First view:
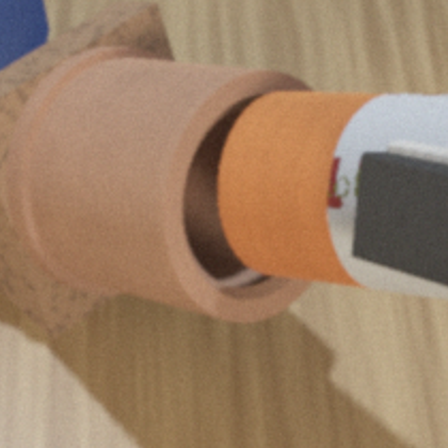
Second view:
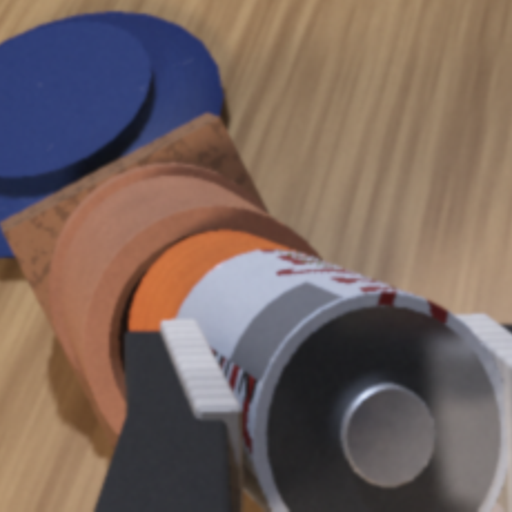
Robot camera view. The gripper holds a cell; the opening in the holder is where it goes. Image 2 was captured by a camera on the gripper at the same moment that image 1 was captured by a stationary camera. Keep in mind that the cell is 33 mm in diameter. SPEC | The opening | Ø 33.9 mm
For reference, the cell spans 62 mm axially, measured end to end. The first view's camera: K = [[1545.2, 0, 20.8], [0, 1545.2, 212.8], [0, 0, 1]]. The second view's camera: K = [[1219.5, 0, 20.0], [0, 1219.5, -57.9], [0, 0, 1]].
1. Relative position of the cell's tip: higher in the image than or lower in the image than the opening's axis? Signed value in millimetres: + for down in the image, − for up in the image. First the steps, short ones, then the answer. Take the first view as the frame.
Tip at (277, 183), opening at (259, 197)
Gap along the axis ≈ 4.4 mm
Pushed straight in, it lands at (260, 180)
Its miss has a component of 17.1 px up in the image
Scale that way ≈ 5.51 px/mm
Offset = 17.1 / 5.51 = 3.1 mm
So: -3.1
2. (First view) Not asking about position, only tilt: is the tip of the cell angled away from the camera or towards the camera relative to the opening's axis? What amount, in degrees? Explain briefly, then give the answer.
If it were straight, the cell would be seen about 47° from end-on
It's seen about 51° from end-on
Its back end leans 51 - 47 = 4° away from the camera, so its tip points towards the camera
So: 4 degrees towards
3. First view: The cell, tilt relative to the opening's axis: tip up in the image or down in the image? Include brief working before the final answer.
Tip at (277, 183)
10 mm back along its center line: (322, 187)
If it were straight, that would be at (319, 190)
The difference has a component of 3.8 px up in the image
At about 5.74 px/mm, that's 3.8 / 5.74 = 0.7 mm
Its back end leans asin(0.7 / 10) = 4° that way, so its tip points down in the image
So: Down
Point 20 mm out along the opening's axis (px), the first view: (342, 212)
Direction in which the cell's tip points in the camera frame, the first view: [-0.66, -0.08, 0.75]
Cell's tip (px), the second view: (223, 330)
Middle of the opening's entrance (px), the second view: (217, 342)
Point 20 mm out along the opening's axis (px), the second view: (247, 376)
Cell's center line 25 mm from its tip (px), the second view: (276, 364)
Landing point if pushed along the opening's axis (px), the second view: (217, 323)
